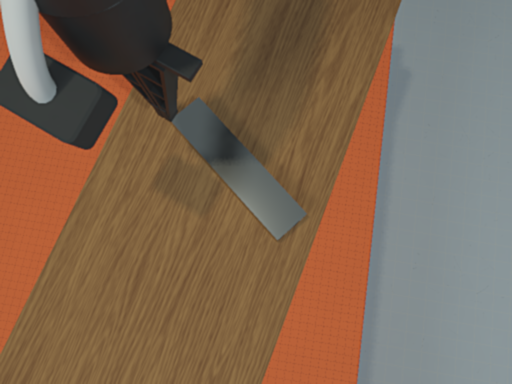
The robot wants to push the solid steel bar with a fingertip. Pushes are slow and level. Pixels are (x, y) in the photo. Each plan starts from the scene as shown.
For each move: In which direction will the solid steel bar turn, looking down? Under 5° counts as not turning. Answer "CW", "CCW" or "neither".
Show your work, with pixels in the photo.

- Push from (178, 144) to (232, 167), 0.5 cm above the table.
Center of mass: (237, 168)
Looking along the push, its line passes 0.1 cm left of the center of mass.
The fingertip meets that side 65° from head-on, so it slides along it, and the force ends up left of the center of mass.
That turns it clockwise.
Answer: CW

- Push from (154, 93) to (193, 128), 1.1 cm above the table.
Center of mass: (237, 168)
The line of the push goes through the center of mass.
That leaves almost no lever to turn it.
Answer: neither

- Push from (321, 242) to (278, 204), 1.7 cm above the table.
Center of mass: (237, 168)
The line of the push goes through the center of mass.
That leaves almost no lever to turn it.
Answer: neither
